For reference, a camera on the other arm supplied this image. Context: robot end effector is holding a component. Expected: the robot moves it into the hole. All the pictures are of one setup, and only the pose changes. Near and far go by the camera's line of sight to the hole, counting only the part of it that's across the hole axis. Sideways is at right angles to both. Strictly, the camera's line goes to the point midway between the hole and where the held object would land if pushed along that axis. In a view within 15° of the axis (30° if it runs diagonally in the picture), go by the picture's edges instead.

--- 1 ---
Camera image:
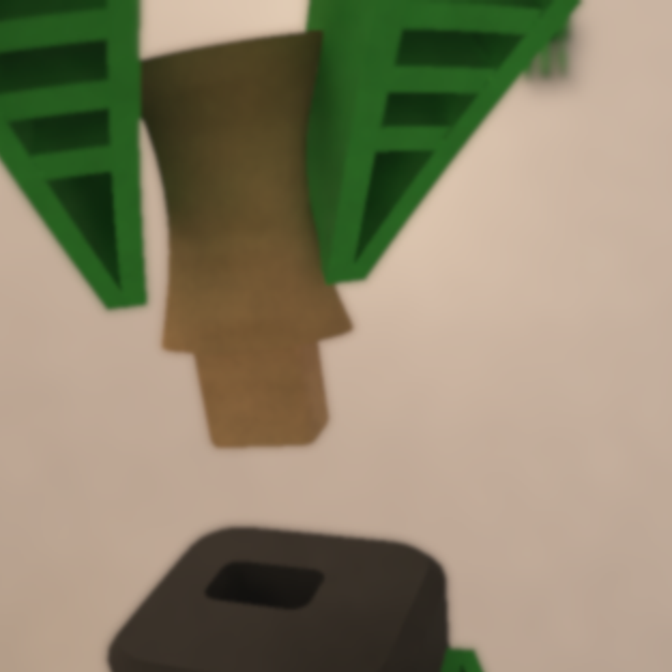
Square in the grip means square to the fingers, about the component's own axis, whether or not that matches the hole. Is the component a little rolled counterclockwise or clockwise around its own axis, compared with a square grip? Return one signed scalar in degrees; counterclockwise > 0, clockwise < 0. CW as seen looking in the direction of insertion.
-30.5
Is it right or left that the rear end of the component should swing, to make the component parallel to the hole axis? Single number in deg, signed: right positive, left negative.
3.0

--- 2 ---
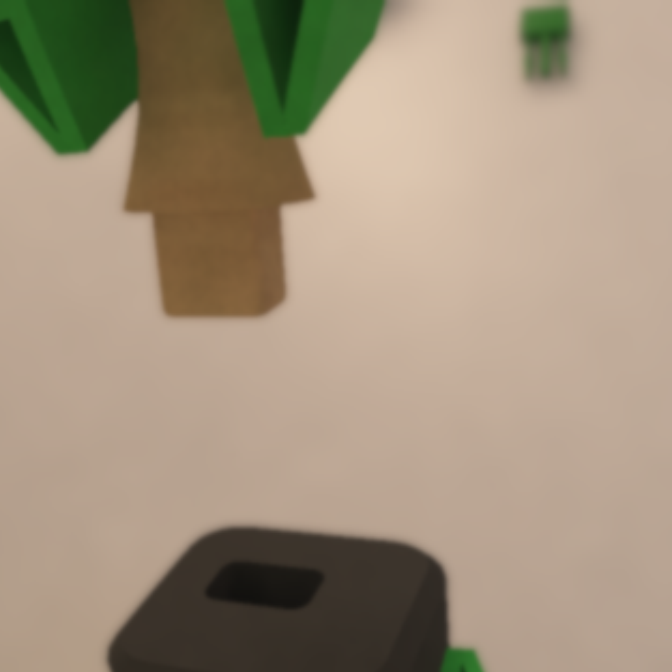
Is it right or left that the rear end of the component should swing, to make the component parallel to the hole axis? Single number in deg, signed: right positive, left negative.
0.0

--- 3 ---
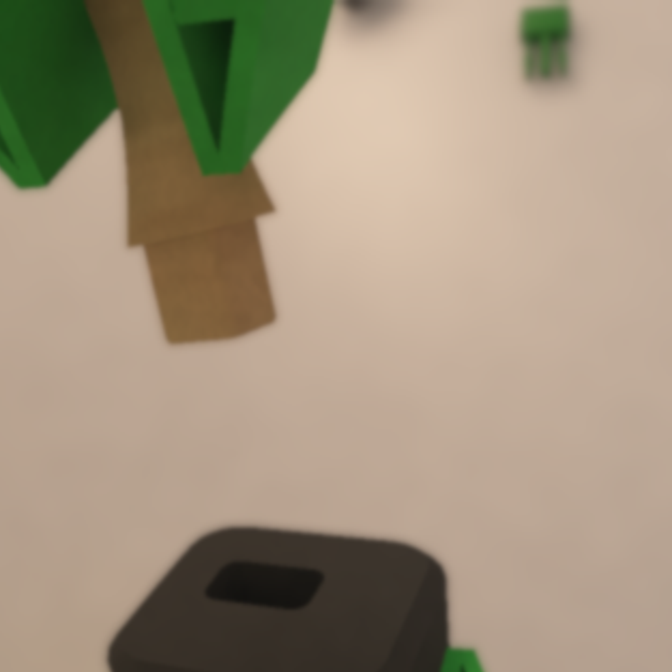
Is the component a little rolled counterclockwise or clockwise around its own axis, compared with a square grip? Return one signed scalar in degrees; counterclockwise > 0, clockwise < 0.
-20.4
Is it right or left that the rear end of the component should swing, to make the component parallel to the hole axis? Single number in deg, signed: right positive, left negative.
7.2

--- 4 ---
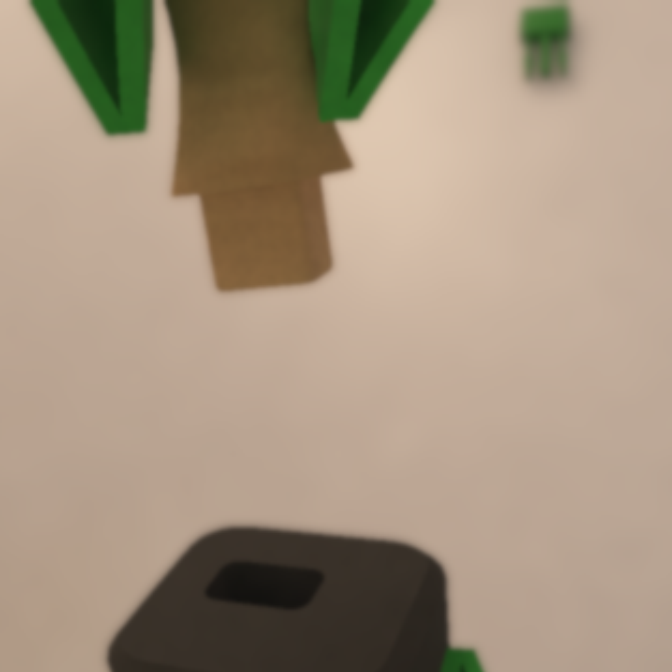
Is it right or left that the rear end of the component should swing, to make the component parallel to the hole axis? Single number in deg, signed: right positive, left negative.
5.0

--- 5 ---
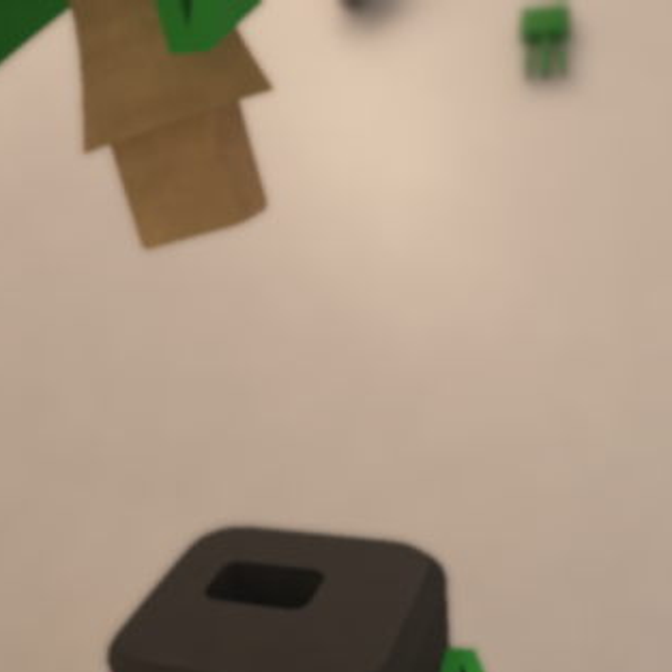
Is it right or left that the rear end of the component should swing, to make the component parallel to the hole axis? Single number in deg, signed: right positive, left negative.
11.9

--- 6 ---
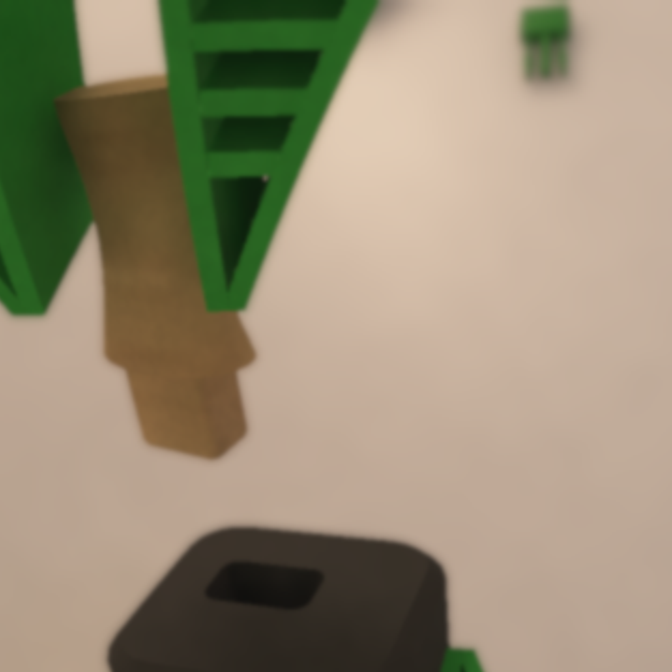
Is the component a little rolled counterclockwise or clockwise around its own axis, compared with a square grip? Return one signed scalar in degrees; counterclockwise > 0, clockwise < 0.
-26.2
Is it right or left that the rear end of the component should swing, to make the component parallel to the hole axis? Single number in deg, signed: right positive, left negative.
3.8

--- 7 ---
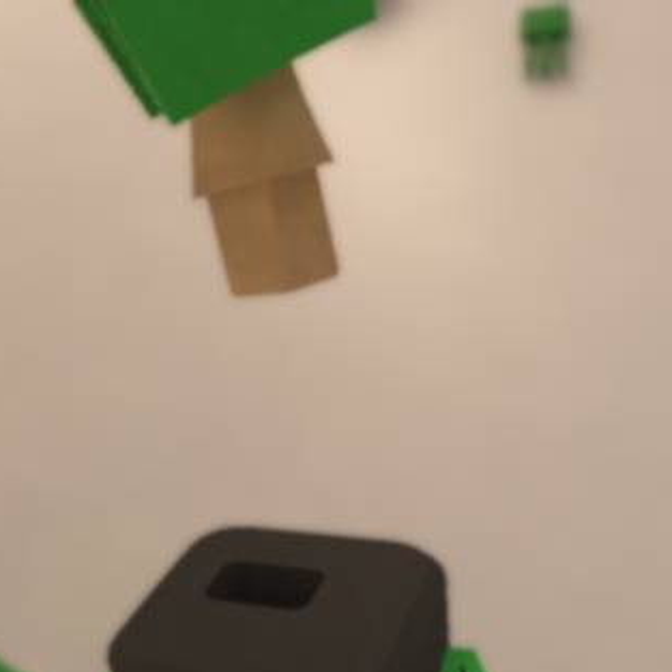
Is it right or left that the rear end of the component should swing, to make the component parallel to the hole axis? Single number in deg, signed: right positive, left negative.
9.3

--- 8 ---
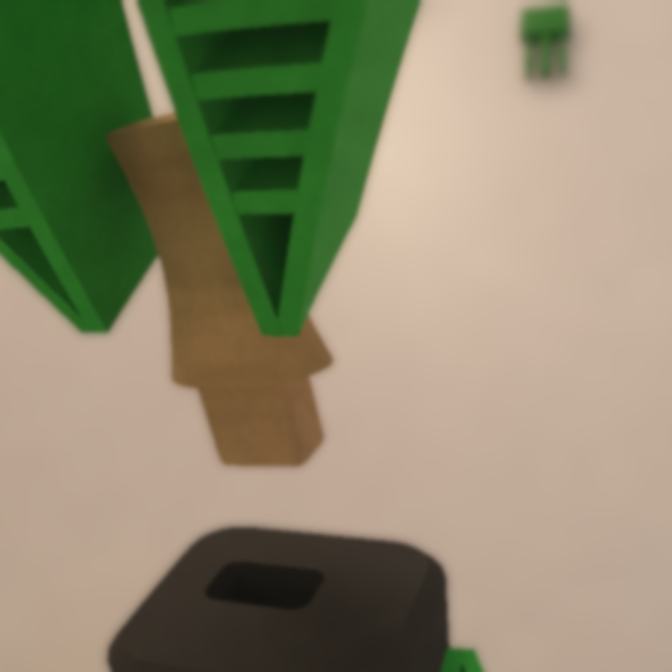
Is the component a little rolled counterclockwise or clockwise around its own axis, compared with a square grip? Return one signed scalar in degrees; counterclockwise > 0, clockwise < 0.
-4.5
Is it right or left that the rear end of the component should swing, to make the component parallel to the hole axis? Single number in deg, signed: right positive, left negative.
8.4
